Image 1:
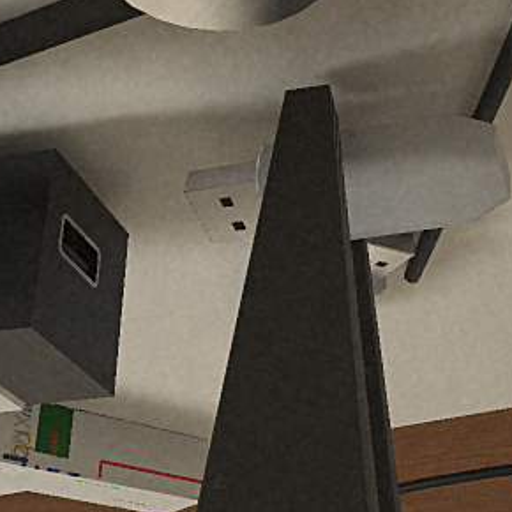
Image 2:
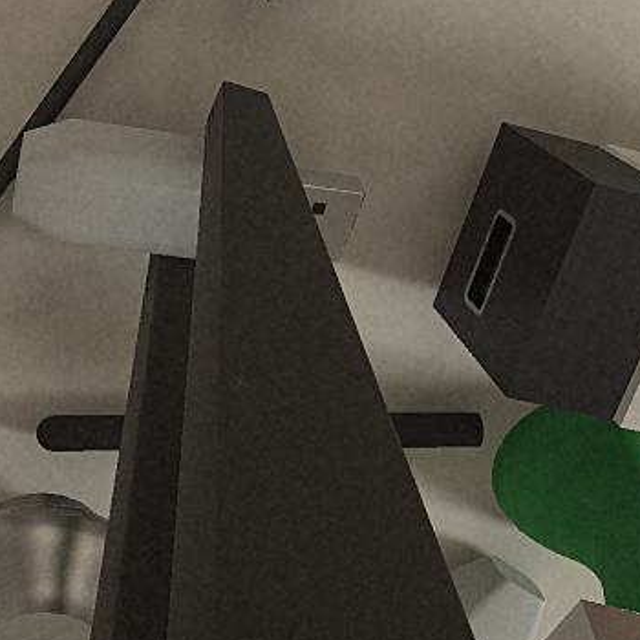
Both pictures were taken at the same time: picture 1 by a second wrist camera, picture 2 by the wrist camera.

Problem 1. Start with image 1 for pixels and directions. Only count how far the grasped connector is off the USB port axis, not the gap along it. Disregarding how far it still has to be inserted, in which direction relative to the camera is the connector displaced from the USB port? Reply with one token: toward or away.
away
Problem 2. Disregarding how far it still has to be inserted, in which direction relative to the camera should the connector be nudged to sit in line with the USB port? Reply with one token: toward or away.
toward
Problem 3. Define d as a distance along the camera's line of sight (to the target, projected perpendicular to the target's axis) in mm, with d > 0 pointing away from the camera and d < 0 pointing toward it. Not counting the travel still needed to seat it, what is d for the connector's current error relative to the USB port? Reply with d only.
2
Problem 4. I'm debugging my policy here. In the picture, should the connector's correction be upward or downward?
Downward
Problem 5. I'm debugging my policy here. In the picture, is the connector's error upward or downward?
Upward
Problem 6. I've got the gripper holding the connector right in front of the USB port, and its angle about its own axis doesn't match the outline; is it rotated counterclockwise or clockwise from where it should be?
It's rotated 15.9° clockwise from where it should be.
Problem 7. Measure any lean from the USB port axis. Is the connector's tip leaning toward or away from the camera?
It's leaning away from the camera.
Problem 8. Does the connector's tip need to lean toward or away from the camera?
It needs to lean toward the camera.
